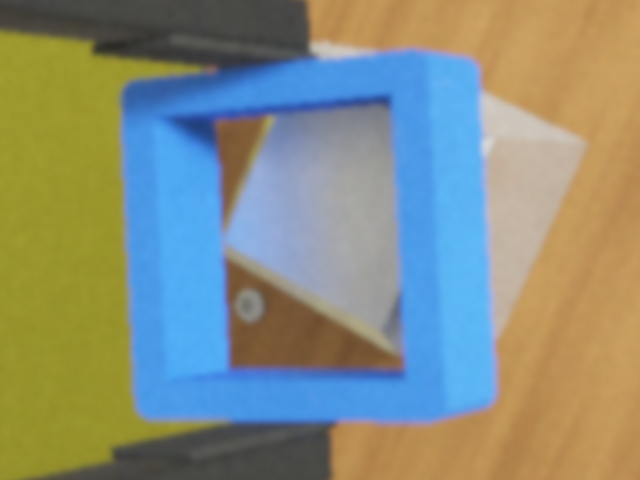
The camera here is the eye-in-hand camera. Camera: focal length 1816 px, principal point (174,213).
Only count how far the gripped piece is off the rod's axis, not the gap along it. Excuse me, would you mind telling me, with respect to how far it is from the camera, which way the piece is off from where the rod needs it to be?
Too far from the camera
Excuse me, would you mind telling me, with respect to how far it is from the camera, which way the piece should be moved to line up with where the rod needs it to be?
Nearer the camera
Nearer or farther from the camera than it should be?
farther
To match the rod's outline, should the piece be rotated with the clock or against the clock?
with
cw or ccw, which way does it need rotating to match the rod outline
cw
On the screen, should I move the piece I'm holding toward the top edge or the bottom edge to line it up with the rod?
top
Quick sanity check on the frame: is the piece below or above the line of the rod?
Below
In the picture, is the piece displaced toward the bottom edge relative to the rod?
Yes
